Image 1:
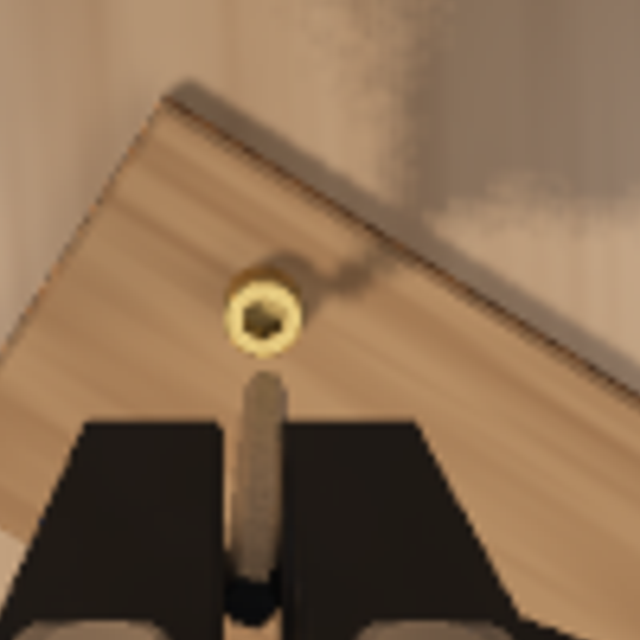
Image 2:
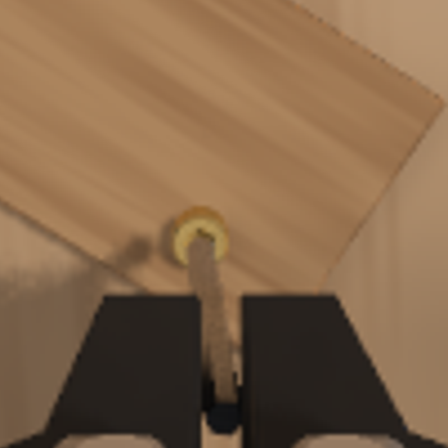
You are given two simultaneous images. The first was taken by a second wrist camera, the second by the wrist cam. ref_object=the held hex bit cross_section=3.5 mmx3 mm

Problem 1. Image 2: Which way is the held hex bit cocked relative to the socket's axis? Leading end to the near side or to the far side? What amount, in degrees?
Near side, 1°

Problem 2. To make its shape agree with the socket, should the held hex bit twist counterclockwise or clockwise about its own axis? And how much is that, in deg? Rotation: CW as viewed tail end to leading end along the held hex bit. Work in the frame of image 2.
Hard to tell from this view: probably between 35° clockwise and 3° counterclockwise. A closer look or another angle would help.

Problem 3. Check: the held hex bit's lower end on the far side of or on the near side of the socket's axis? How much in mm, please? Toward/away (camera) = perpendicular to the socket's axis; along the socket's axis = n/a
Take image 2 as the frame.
Near side, 3 mm

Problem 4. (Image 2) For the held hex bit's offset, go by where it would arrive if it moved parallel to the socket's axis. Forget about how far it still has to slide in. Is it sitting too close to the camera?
Yes

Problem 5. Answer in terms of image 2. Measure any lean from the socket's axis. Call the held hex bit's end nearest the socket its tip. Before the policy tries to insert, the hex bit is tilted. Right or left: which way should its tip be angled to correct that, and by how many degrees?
Right, 2 degrees

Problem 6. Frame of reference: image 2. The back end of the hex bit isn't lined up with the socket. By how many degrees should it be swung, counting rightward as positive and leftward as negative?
-2°
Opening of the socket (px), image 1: (263, 319)
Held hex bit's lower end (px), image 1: (266, 389)
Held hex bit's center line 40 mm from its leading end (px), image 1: (252, 572)
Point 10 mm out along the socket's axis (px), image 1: (266, 351)
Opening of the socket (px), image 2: (200, 244)
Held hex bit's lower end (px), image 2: (200, 250)
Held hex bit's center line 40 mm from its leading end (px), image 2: (220, 394)
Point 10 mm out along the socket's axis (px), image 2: (200, 268)
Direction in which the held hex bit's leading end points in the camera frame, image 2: [-0.04, -0.19, 0.98]
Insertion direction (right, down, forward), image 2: [0.00, -0.17, 0.99]
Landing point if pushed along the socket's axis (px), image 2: (200, 223)
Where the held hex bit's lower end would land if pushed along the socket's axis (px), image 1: (263, 348)

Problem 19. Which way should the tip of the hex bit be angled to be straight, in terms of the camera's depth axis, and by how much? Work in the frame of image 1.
Toward the camera, 2°

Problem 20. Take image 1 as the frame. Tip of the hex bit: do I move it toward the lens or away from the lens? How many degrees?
Toward the lens, 2°

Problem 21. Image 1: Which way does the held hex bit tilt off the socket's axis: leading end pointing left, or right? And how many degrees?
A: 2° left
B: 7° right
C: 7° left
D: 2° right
D

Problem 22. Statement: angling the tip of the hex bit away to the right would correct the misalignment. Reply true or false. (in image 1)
false

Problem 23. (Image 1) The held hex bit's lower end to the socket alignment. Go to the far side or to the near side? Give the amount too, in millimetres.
Near side, 3 mm
